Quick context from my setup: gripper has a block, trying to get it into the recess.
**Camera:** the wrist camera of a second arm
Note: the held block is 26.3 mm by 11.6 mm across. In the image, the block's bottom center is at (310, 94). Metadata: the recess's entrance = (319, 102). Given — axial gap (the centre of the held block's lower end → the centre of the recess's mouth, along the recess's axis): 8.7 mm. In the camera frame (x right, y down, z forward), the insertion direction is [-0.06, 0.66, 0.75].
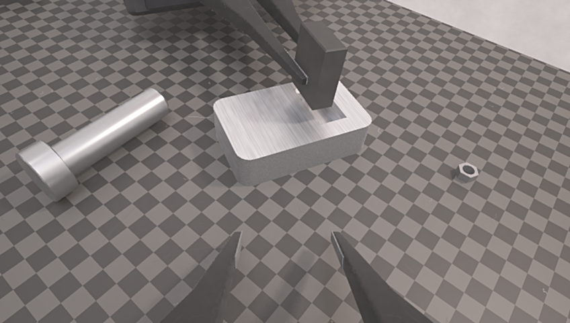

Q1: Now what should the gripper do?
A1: Tilt the block's rear end 2 deg left, pivoting on its bottom. Move the block 5.5 mm right and 4.7 mm away from the camera. Then slide it straight in.
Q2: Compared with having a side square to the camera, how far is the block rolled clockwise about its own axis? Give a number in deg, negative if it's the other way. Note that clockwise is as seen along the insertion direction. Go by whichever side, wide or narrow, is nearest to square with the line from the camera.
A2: -34
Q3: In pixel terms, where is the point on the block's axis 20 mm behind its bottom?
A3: (317, 61)
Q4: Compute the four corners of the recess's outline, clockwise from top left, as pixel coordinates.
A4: (298, 90), (317, 85), (342, 115), (321, 121)
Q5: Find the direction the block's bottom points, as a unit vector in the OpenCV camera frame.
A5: [-0.11, 0.67, 0.73]
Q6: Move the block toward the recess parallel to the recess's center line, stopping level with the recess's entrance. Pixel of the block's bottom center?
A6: (308, 106)
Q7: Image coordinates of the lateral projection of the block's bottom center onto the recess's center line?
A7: (321, 90)
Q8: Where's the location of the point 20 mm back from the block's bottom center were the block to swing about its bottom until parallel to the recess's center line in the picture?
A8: (316, 62)
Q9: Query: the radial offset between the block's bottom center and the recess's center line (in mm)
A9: 7.3
